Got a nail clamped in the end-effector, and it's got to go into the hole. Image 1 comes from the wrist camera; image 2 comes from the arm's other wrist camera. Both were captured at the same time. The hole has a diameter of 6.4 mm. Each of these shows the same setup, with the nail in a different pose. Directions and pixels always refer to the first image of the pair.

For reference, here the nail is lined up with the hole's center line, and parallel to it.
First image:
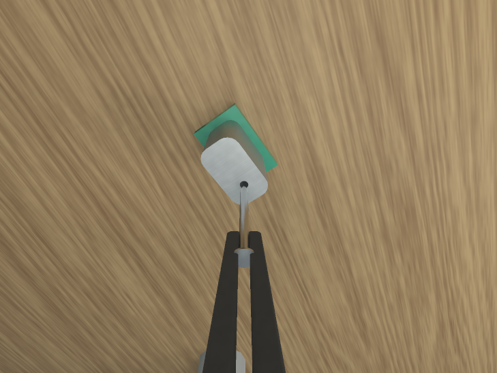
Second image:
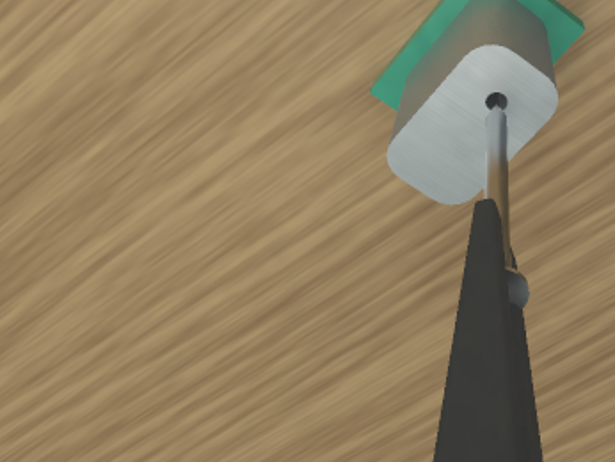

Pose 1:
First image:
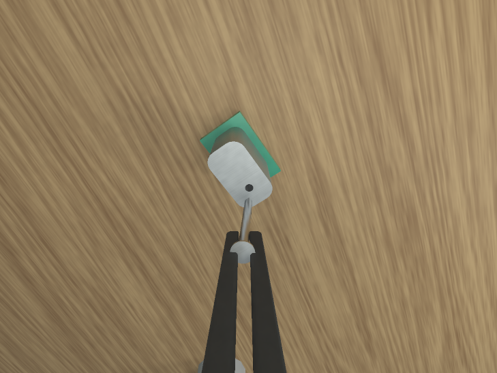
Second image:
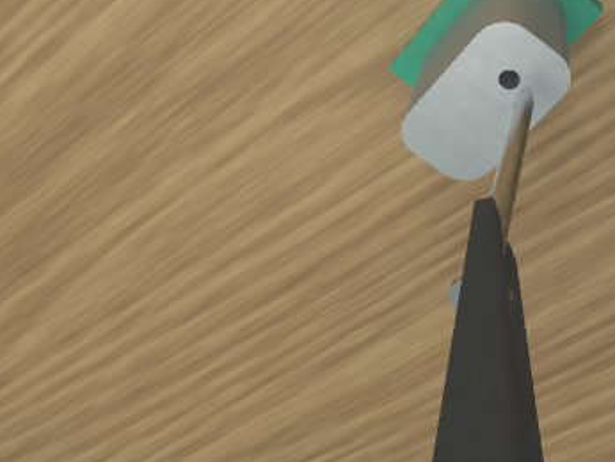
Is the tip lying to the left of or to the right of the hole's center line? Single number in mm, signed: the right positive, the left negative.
-0.4
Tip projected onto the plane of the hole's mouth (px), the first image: (248, 194)

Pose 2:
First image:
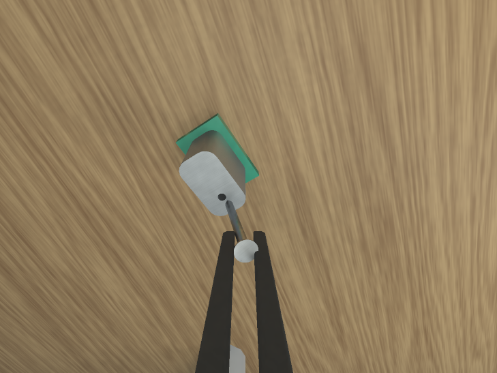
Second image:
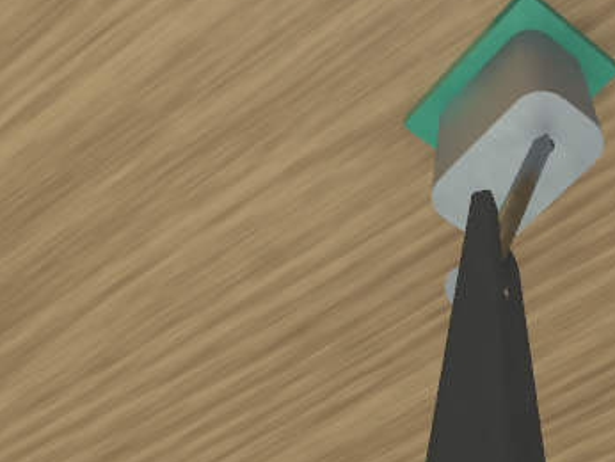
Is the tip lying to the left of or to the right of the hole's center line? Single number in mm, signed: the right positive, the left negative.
4.6
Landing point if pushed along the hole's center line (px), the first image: (227, 199)

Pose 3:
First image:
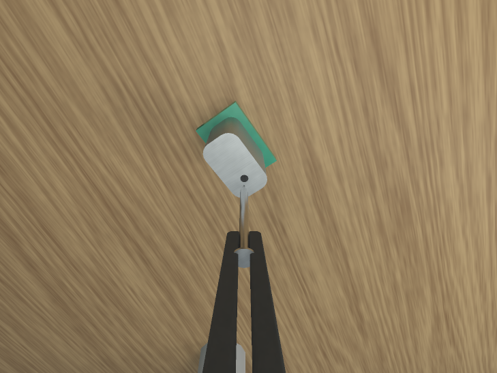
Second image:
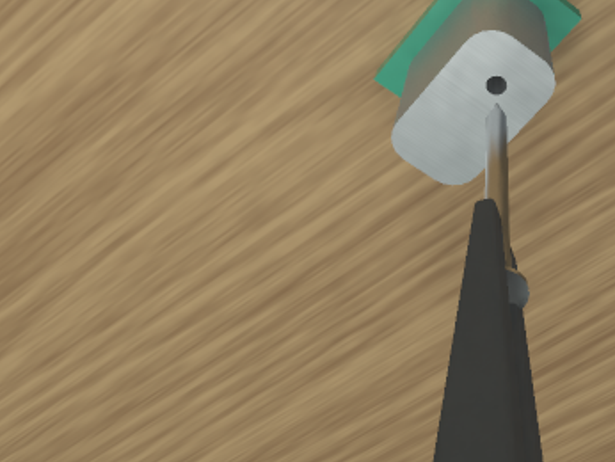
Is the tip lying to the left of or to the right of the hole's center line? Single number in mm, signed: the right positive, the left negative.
-0.2
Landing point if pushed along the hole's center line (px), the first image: (244, 178)

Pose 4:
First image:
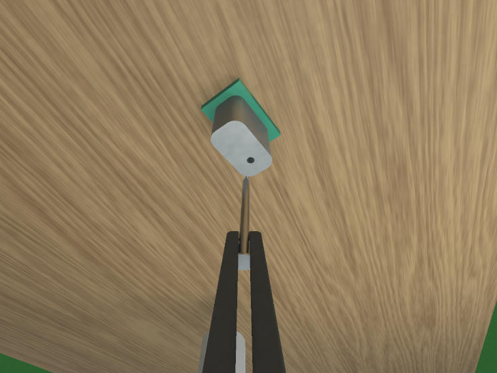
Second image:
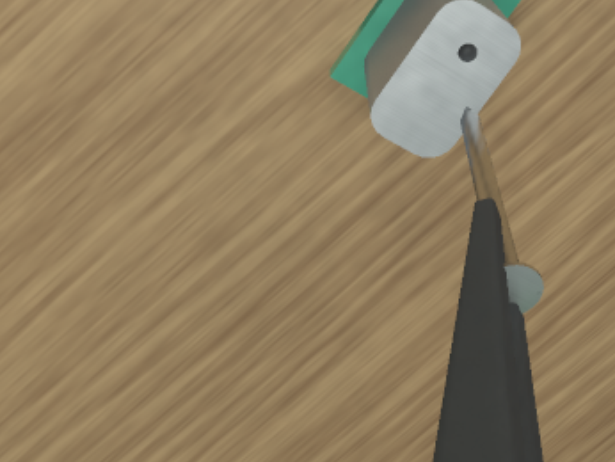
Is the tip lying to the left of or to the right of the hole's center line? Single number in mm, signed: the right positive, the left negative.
-3.8
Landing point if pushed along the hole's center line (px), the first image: (245, 153)

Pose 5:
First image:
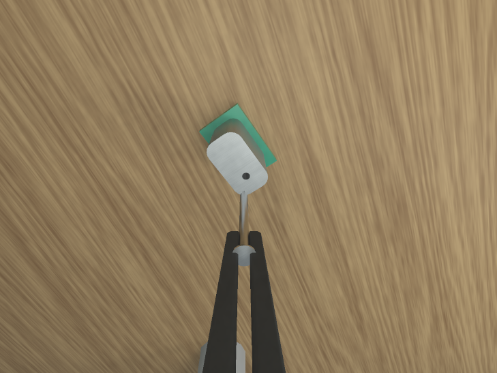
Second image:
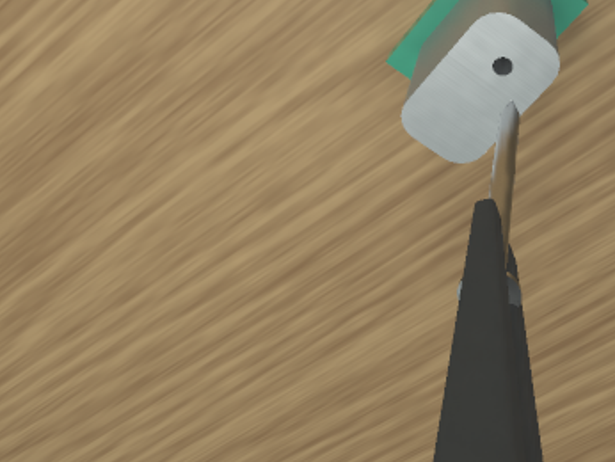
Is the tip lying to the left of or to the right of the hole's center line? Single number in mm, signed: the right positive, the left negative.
-1.8
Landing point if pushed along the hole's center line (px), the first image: (243, 179)
